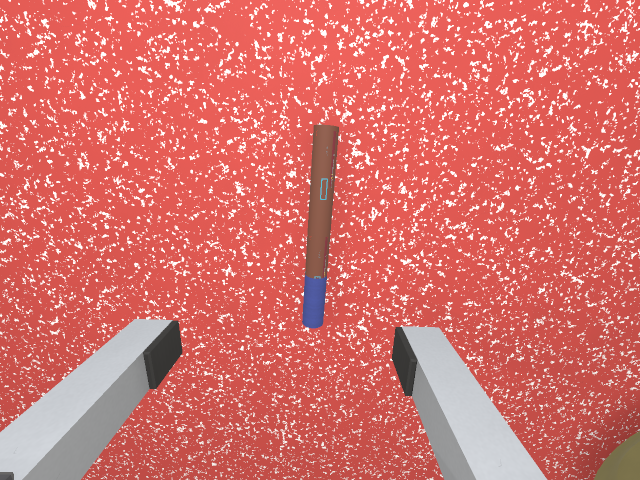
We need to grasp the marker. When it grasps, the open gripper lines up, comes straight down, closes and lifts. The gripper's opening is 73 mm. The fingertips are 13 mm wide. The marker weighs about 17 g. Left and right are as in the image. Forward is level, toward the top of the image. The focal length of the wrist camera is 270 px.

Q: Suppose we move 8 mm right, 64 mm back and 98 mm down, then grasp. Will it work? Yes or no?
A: No

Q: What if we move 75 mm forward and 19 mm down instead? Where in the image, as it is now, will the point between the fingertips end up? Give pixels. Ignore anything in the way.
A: (286, 110)

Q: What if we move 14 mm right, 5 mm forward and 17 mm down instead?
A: (326, 300)

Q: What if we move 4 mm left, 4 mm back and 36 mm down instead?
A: (288, 298)

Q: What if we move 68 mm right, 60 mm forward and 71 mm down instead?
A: (427, 160)
